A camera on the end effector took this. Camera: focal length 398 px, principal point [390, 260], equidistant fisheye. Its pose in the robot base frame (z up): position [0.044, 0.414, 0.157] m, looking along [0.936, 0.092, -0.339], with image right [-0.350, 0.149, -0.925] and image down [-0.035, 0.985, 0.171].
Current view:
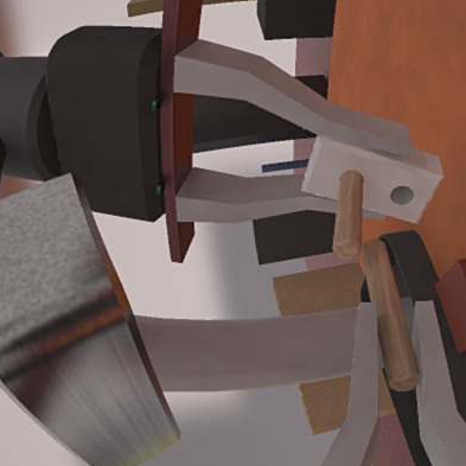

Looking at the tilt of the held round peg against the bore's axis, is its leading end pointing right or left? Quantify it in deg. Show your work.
Leading end at [372, 247]
30 mm back along its center line: [390, 322]
If it were straight, that would be at [373, 325]
The difference has a component of 17.1 px right
At about 3.86 px/mm, that's 17.1 / 3.86 = 4.4 mm
Its back end leans asin(4.4 / 30) = 8° that way, so its leading end points left
=> Left, 8 degrees
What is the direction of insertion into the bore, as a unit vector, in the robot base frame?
[0.70, -0.63, -0.33]
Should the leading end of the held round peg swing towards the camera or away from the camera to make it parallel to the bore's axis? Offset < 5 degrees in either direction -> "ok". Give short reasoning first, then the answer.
Leading end at [372, 247]
30 mm back along its center line: [390, 322]
If it were straight, that would be at [373, 325]
The difference has a component of 1.4 px towards the camera
At about 2.29 px/mm, that's 1.4 / 2.29 = 0.6 mm
Its back end leans asin(0.6 / 30) = 1° that way, so its leading end points away from the camera
=> ok
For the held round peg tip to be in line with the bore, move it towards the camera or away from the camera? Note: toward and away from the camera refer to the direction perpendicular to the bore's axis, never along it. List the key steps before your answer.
Leading end at [372, 247], bore at [402, 195]
Gap along the axis ≈ 23.1 mm
Pushed straight in, it lands at [372, 203]
Its miss has a component of 5.8 px away from the camera
Scale that way ≈ 2.29 px/mm
Offset = 5.8 / 2.29 = 2.5 mm
=> Towards
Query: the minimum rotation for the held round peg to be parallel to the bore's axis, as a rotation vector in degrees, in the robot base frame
[5, 7, -2]
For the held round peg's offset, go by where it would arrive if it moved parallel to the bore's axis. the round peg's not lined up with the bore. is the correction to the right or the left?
to the right
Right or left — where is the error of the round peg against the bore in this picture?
Left
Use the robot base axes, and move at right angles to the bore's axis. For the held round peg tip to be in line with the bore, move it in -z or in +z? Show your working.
Move right ≈ 10.6 mm, along [-0.35, 0.09, -0.93]
Move away from the camera ≈ -2.5 mm, along [0.62, 0.77, -0.15]
z: 10.6 × -0.93 + -2.5 × -0.15 = -9.5 mm
=> -z
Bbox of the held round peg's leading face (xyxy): [363, 239, 382, 254]
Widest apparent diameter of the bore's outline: 24 px
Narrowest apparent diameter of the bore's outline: 19 px
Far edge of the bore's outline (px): [402, 205]
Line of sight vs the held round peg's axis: 42 degrees
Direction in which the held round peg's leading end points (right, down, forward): [-0.18, -0.67, 0.72]
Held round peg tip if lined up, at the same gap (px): [406, 239]
